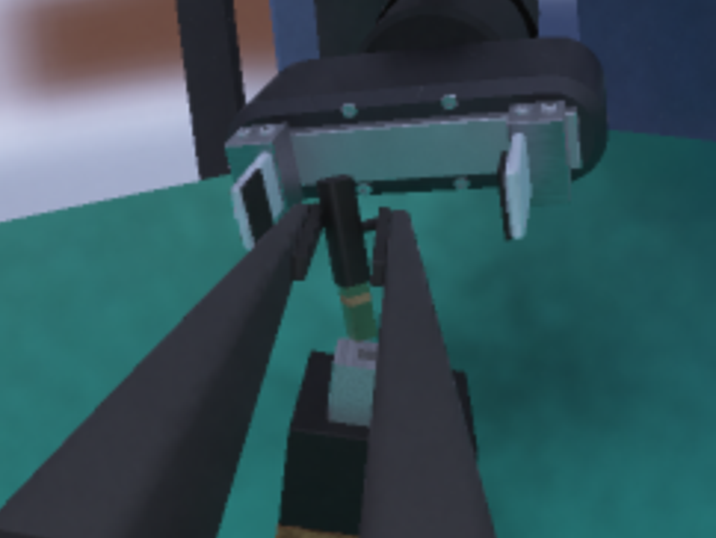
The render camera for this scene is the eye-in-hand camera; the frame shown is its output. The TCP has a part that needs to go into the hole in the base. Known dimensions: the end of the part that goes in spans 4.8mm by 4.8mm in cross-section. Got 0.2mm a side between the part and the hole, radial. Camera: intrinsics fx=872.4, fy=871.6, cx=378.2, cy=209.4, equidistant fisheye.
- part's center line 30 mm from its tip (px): (336, 188)
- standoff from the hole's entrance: 0.005 m
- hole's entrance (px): (370, 355)
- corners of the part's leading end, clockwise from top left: (346, 337), (368, 330), (378, 336), (356, 343)
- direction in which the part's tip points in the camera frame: [0.16, 0.97, 0.20]
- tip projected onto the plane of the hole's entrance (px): (359, 357)
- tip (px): (362, 336)

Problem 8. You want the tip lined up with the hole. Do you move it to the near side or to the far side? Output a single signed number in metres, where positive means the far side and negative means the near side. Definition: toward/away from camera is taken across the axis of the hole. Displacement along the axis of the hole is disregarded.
0.002

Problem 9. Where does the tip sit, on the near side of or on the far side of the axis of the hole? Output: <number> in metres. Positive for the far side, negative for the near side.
-0.002
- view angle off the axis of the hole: 67°

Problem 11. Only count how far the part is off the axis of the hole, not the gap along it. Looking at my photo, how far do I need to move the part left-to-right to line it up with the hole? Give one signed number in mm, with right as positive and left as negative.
+2 mm

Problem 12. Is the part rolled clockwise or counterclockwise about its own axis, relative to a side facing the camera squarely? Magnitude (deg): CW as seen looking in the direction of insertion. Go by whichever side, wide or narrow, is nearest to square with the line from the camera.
Can't tell exactly from this view: somewhere between 7° clockwise and 50° counterclockwise. I'd look again from closer, or from another side.
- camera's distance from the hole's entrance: 17.6 cm

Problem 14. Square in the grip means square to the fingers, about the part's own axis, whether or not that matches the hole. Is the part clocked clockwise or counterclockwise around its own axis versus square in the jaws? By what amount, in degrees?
Hard to tell from this view: somewhere between 12° clockwise and 45° counterclockwise. A closer look or another angle would help.

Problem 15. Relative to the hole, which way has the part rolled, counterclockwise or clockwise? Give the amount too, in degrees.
Hard to tell from this view: somewhere between 9° clockwise and 48° counterclockwise. A closer look or another angle would help.
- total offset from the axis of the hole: 0.003 m
